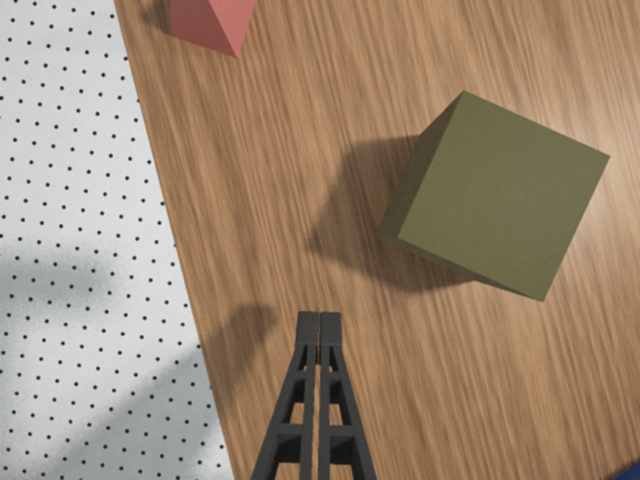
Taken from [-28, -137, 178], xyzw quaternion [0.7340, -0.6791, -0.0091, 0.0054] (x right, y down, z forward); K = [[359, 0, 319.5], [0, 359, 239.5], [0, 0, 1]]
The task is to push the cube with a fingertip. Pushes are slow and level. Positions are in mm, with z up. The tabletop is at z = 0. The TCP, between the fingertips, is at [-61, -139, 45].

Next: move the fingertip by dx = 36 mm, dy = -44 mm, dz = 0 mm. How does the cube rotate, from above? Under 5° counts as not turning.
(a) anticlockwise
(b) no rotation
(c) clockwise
b

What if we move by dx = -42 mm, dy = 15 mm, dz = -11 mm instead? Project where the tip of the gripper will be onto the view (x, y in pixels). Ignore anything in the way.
[273, 415]

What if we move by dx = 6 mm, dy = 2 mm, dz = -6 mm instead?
[315, 302]

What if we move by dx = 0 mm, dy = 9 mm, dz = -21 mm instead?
[298, 308]

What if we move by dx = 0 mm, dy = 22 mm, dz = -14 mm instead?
[266, 309]

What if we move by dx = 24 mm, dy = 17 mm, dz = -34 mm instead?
[287, 249]

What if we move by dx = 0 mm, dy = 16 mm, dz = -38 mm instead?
[285, 299]
